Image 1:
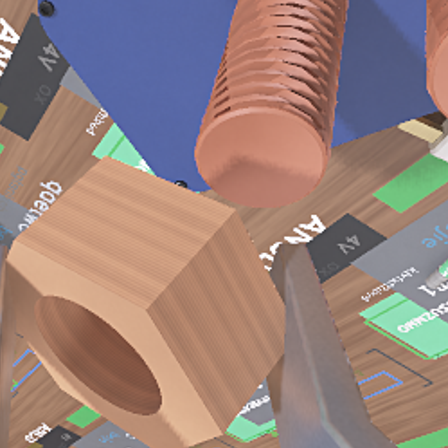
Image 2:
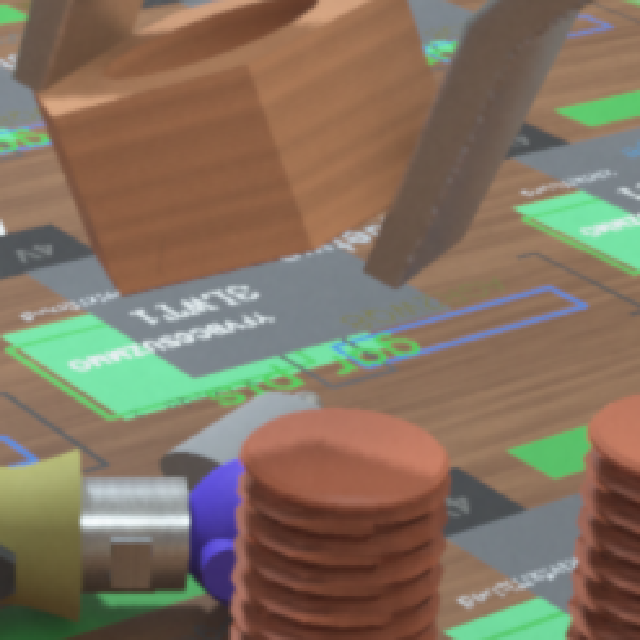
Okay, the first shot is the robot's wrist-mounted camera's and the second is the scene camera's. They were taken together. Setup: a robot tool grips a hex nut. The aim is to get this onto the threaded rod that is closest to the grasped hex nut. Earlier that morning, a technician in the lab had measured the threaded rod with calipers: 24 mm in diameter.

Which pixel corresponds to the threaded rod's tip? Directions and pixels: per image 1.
[259, 163]
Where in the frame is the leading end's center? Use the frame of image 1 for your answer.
[174, 270]
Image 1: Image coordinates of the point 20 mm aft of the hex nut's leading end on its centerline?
[96, 355]
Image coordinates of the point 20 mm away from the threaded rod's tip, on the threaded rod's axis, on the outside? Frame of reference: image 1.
[242, 244]
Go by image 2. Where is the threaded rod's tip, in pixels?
[346, 451]
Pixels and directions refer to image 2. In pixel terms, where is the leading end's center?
[273, 211]
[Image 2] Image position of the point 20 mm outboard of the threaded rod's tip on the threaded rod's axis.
[357, 286]
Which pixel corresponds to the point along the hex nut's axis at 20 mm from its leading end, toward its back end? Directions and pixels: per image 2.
[211, 39]
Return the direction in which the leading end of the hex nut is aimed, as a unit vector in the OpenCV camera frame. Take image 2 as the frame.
[0.33, 0.91, 0.27]
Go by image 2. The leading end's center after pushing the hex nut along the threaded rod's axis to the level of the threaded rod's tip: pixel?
[261, 435]
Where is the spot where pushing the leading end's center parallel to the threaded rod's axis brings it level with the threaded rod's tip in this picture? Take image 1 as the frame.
[204, 160]
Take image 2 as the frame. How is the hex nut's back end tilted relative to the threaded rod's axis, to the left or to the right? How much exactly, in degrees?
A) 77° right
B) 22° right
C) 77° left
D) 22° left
D
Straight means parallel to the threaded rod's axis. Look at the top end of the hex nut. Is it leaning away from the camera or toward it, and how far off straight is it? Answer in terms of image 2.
Away from the camera, 7 degrees
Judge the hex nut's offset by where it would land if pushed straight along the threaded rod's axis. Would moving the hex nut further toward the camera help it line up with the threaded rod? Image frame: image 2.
Yes
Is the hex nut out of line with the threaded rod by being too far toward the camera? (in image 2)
No
